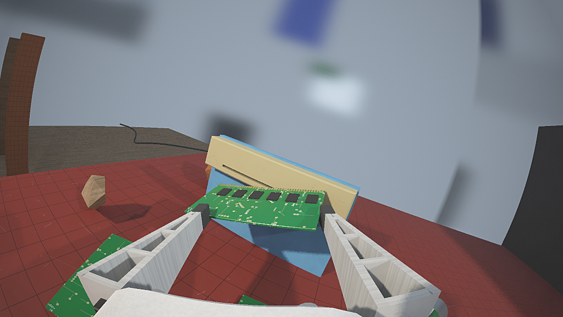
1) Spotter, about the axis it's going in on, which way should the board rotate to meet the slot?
Clockwise
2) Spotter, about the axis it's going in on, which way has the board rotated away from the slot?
Counterclockwise
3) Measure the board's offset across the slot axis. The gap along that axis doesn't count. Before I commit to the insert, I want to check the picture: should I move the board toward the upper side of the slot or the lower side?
Move it toward the upper side in the picture.
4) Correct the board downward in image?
No
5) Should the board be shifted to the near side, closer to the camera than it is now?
No
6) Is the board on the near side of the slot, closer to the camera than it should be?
Yes
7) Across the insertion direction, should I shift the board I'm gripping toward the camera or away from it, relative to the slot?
I should shift it away from the camera.
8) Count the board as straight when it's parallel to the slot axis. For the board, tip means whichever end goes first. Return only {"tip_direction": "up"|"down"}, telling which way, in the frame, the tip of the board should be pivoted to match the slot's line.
{"tip_direction": "down"}
